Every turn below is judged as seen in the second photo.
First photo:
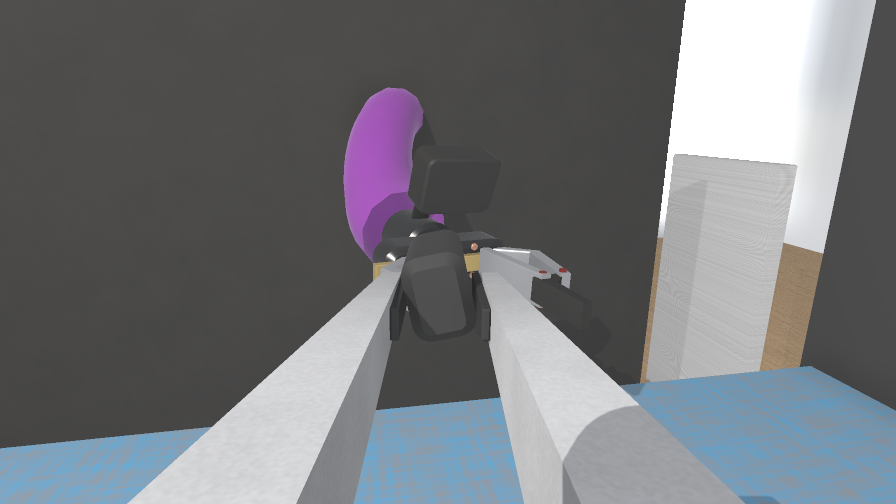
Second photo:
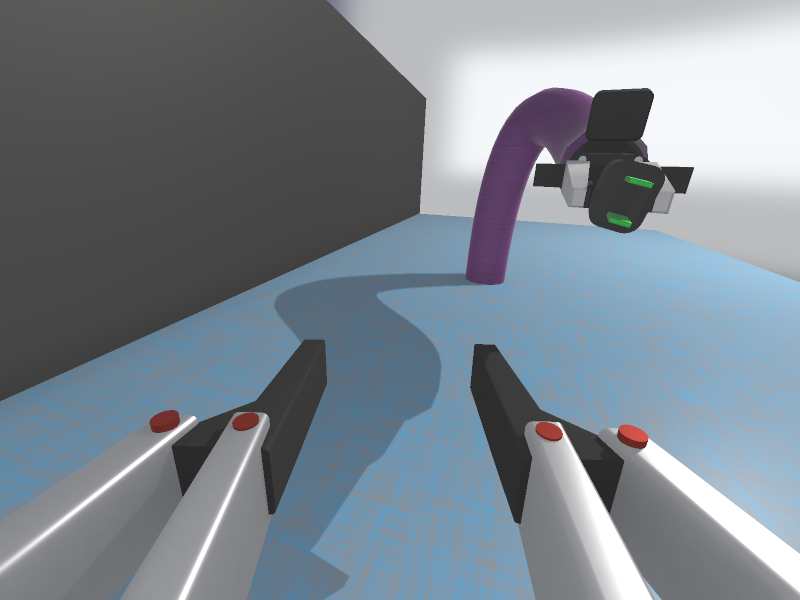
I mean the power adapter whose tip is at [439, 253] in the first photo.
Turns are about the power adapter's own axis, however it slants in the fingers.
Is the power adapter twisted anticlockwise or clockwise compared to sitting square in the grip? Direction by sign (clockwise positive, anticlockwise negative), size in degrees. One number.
13

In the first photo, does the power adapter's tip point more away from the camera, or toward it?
Away
